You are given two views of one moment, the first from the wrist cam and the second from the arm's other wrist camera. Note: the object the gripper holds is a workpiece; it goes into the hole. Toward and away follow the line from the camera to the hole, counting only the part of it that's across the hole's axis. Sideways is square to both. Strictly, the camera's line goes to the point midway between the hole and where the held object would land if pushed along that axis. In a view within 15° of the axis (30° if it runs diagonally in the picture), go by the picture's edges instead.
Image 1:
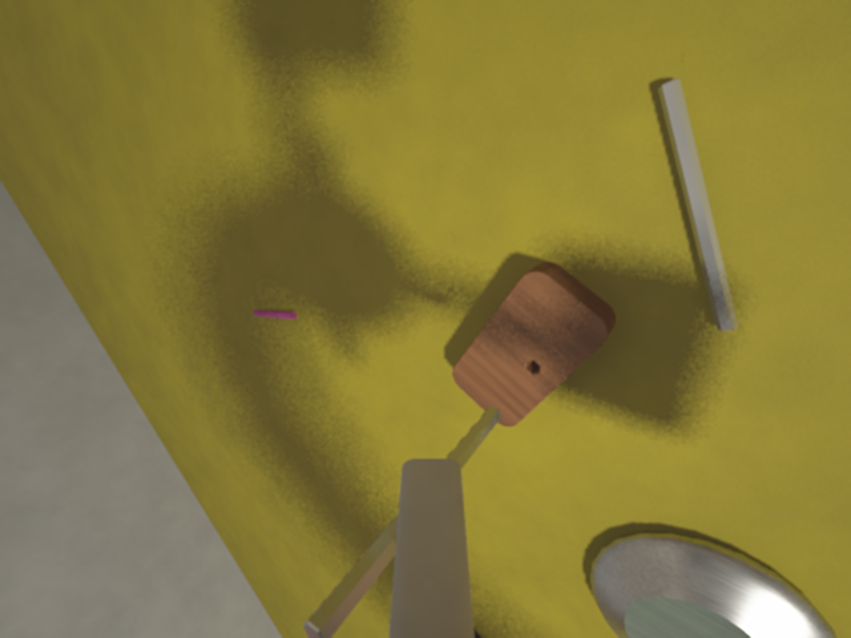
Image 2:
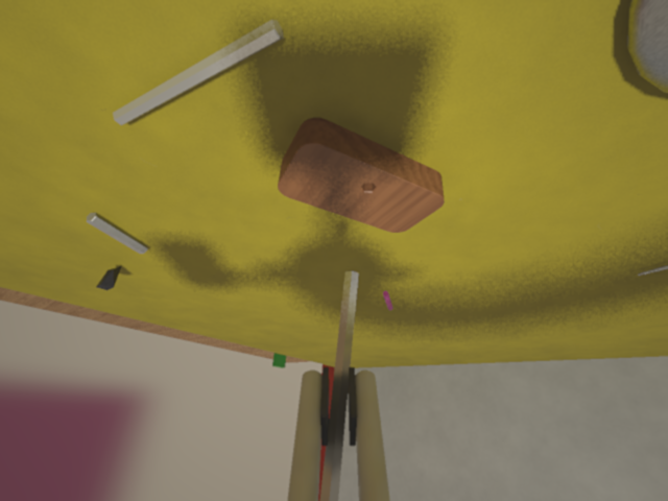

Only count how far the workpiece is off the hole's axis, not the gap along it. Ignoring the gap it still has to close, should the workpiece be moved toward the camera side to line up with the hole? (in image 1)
No
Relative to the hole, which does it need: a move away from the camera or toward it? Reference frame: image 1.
away
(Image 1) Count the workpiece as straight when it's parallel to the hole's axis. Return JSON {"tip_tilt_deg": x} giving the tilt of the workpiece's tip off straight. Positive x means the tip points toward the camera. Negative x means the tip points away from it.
{"tip_tilt_deg": -4}
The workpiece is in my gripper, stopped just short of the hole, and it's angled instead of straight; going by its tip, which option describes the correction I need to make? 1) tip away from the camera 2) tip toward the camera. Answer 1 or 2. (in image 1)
2
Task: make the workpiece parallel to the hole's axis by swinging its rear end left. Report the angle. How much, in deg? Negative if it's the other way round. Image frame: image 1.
0
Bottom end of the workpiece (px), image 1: (494, 413)
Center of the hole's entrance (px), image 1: (532, 367)
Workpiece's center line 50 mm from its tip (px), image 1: (411, 515)
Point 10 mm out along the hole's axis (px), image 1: (523, 378)
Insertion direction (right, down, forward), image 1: [0.55, -0.37, 0.75]
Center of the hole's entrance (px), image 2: (368, 188)
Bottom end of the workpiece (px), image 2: (351, 273)
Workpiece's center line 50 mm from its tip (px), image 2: (337, 415)
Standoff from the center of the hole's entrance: 44.0 mm
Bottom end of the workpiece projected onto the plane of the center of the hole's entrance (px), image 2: (355, 183)
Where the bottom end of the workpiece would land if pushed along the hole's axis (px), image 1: (540, 357)
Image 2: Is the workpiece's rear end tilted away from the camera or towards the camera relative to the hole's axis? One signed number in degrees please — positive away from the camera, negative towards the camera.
-2
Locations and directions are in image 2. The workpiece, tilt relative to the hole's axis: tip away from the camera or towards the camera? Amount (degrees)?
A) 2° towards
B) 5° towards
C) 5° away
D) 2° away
D
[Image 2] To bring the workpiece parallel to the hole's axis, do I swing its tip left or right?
Left
